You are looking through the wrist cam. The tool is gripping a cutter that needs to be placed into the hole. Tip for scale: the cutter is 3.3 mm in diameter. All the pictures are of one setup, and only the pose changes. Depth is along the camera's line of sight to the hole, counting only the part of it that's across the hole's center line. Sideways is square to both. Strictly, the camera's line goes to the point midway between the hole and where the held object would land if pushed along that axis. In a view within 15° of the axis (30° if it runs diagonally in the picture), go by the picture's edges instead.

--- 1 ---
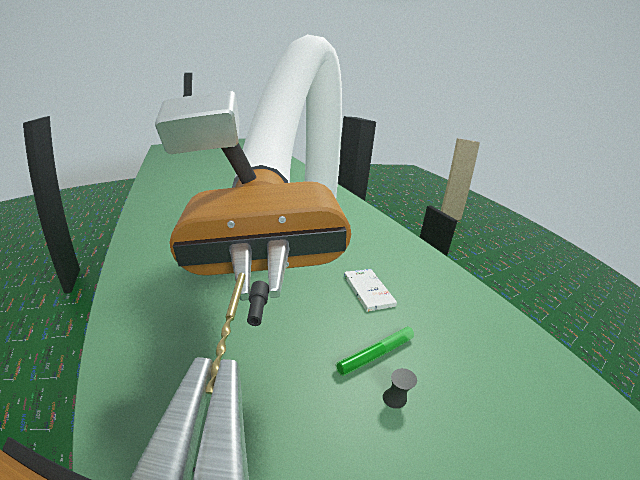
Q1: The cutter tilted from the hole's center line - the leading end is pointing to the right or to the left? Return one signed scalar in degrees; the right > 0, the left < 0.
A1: 1
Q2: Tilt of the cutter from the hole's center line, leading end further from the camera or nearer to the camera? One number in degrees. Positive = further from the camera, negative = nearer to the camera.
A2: -1
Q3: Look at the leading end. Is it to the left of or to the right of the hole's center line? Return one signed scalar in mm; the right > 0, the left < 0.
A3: -10

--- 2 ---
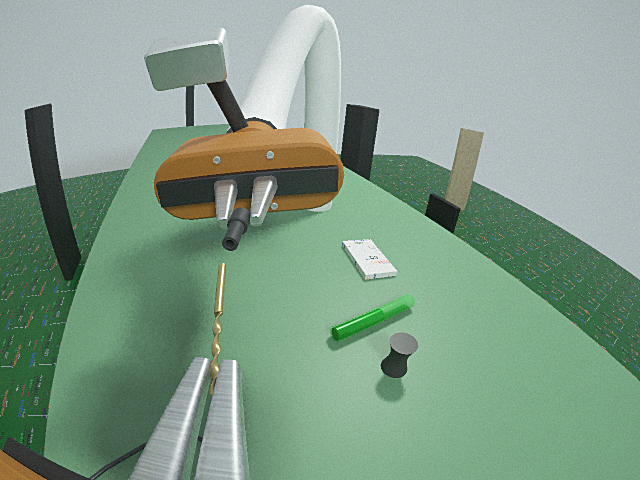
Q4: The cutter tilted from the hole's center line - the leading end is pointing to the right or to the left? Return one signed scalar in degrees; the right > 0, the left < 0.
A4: -10
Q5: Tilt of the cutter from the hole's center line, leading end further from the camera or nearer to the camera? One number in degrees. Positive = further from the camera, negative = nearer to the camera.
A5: -1

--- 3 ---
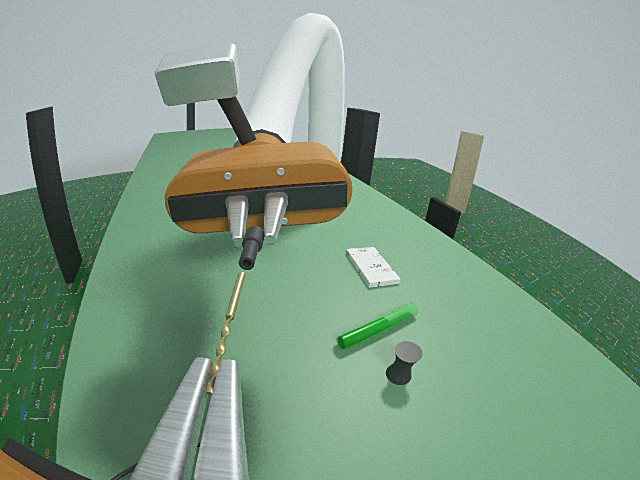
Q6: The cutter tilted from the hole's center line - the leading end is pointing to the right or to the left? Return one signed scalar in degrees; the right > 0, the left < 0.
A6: 0
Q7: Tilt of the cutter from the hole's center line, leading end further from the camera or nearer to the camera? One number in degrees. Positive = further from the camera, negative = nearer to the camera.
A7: 0
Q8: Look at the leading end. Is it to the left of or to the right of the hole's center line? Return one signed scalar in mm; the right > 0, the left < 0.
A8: -1

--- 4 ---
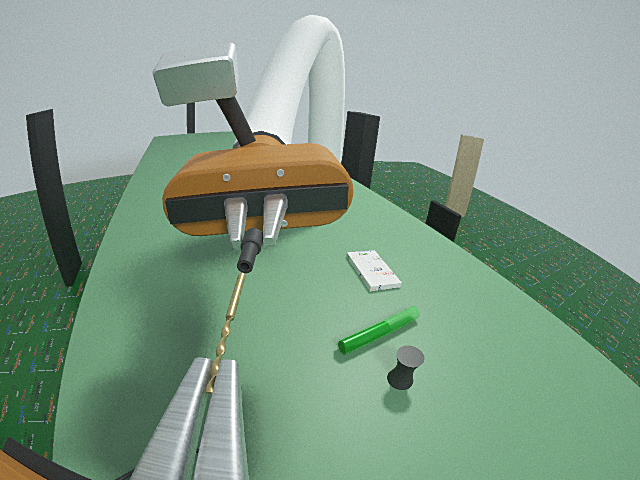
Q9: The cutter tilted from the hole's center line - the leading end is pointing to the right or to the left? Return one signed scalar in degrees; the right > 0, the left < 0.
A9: 0
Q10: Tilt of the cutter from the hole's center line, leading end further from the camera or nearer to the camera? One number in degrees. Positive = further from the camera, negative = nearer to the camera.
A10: 0
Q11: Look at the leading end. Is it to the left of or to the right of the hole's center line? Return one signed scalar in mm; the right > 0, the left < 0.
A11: 0

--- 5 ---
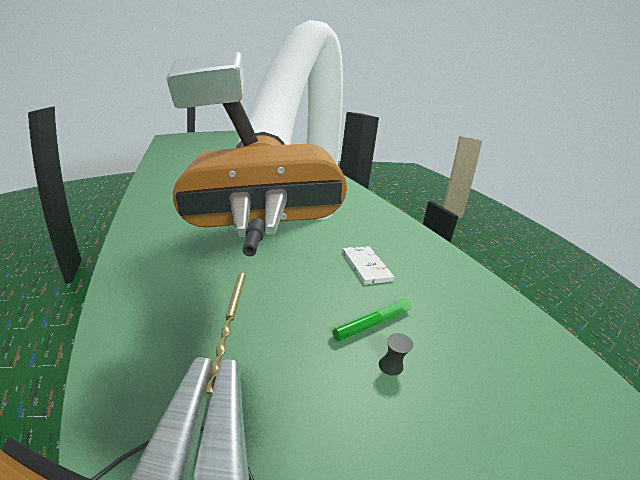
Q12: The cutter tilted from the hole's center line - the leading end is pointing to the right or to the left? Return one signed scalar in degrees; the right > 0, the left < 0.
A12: 0
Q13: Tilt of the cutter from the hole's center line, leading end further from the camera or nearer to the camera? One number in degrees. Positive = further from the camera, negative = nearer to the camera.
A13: 0
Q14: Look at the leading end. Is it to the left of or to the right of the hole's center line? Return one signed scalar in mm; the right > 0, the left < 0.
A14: 0

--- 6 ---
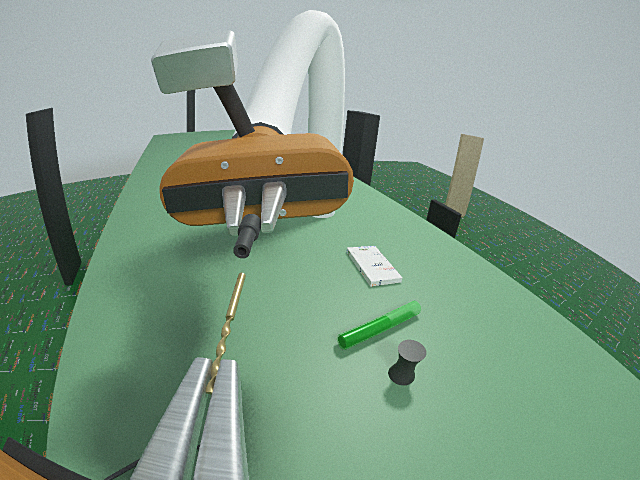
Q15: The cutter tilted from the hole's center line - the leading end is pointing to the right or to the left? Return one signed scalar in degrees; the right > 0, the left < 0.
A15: 0
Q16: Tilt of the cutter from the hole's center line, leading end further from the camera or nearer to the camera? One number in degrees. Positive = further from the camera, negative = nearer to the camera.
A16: 0
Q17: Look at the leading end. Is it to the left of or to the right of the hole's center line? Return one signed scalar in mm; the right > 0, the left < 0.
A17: 3

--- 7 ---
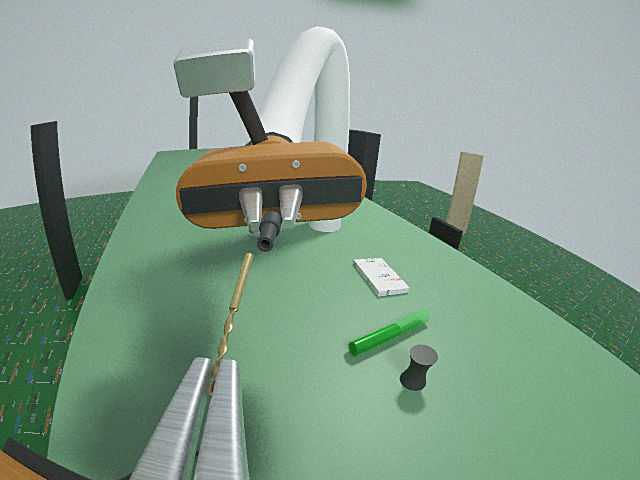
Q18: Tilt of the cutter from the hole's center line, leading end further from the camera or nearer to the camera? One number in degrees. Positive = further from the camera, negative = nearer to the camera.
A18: -19
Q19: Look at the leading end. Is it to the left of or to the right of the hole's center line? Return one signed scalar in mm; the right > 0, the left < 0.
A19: -5

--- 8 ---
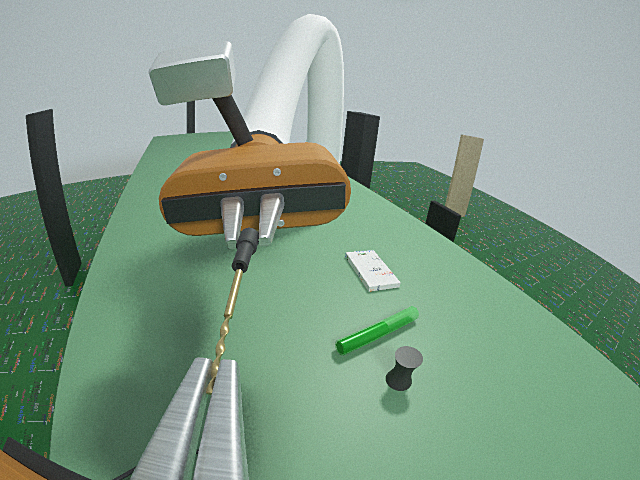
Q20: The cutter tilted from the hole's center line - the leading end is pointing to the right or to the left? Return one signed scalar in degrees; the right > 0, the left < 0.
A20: -2
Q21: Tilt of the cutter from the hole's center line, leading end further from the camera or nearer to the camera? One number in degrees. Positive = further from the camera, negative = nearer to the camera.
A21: -2
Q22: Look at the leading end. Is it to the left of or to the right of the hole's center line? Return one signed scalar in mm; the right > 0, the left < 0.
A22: 1
